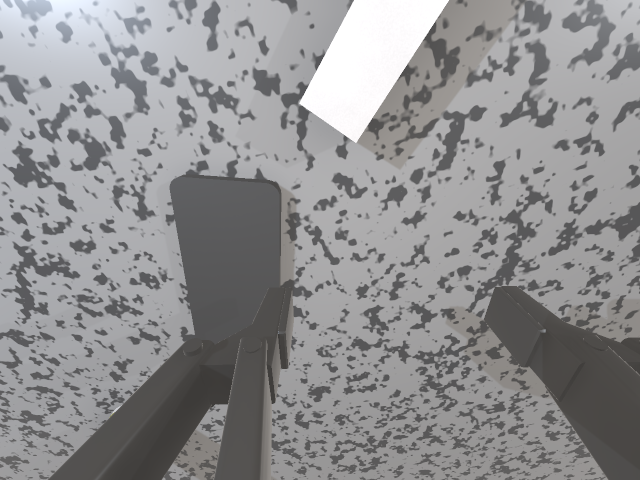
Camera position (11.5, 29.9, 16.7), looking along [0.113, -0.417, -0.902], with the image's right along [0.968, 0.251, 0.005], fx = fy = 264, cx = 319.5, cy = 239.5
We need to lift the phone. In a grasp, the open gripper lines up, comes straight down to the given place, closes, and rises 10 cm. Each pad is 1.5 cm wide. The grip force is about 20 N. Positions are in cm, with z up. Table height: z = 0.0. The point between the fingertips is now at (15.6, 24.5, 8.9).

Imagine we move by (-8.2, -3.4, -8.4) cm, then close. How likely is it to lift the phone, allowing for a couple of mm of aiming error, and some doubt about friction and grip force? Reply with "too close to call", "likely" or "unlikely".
too close to call

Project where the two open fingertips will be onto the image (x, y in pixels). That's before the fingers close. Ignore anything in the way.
(174, 237) and (281, 237)
